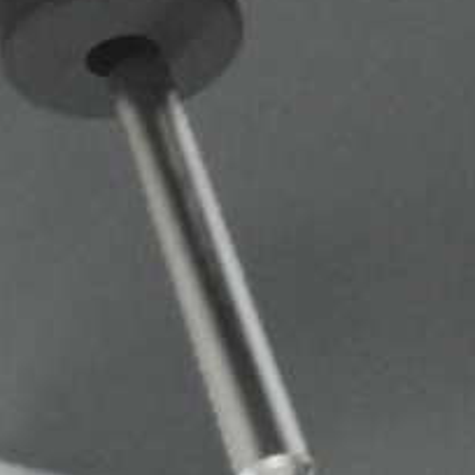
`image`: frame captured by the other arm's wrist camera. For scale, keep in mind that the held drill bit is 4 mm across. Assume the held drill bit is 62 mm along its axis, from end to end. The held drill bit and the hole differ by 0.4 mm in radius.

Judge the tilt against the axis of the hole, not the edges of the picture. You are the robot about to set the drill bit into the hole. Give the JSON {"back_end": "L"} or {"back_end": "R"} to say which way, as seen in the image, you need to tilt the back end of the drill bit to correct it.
{"back_end": "L"}
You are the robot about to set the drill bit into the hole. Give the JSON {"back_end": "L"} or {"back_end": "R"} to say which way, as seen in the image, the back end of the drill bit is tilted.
{"back_end": "R"}
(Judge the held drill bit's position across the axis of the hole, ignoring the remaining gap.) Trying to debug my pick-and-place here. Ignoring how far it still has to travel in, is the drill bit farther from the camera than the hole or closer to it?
Farther
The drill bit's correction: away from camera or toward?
Toward the camera.
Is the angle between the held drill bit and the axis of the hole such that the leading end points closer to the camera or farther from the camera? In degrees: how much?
Farther, 7.0 deg
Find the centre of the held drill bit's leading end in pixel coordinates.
(135, 72)
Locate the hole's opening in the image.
(123, 56)
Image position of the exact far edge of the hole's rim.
(127, 77)
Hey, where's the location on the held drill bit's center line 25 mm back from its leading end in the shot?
(260, 425)
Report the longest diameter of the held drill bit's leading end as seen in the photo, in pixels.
63 px
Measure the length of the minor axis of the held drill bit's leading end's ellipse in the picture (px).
40 px
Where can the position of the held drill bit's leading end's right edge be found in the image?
(166, 63)
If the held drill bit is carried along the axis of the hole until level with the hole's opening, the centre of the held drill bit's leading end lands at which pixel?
(134, 66)
